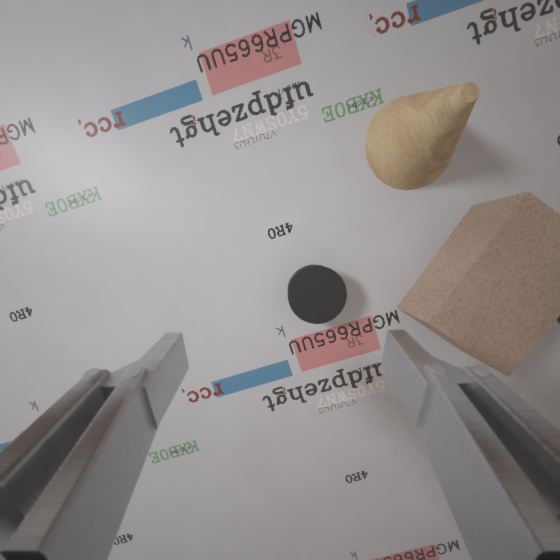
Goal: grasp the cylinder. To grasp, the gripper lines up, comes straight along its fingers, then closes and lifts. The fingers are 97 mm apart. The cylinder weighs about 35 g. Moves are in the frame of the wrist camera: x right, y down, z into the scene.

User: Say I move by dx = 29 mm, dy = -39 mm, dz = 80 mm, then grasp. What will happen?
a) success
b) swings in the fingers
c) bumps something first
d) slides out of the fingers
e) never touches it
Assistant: a

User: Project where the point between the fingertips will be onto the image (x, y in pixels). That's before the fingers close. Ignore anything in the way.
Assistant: [317, 274]

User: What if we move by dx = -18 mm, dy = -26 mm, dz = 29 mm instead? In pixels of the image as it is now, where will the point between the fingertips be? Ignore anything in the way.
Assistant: [253, 293]

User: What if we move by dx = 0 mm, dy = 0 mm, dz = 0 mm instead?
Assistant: [284, 349]

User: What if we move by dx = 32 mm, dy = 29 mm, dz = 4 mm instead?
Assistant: [347, 405]

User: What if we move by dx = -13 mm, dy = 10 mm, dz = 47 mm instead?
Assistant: [263, 343]
